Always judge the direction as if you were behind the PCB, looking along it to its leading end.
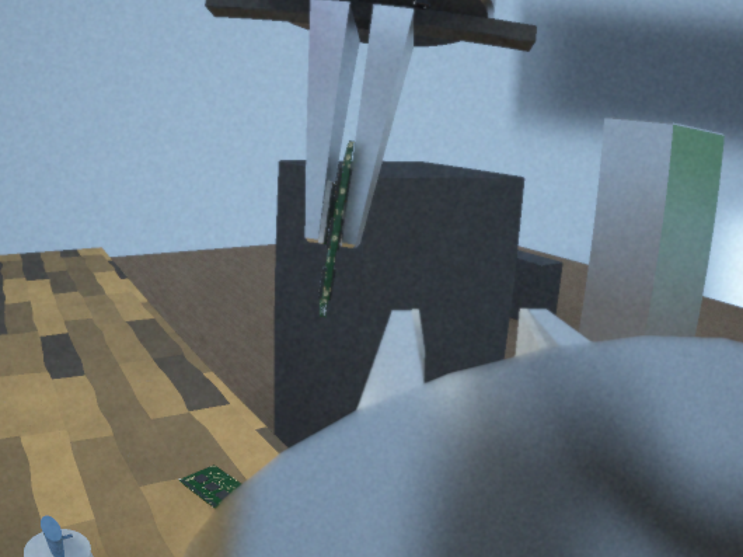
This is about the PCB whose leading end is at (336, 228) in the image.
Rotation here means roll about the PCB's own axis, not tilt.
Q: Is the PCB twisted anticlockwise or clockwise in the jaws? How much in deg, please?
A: 1° anticlockwise
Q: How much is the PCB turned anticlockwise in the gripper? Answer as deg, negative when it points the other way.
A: 1
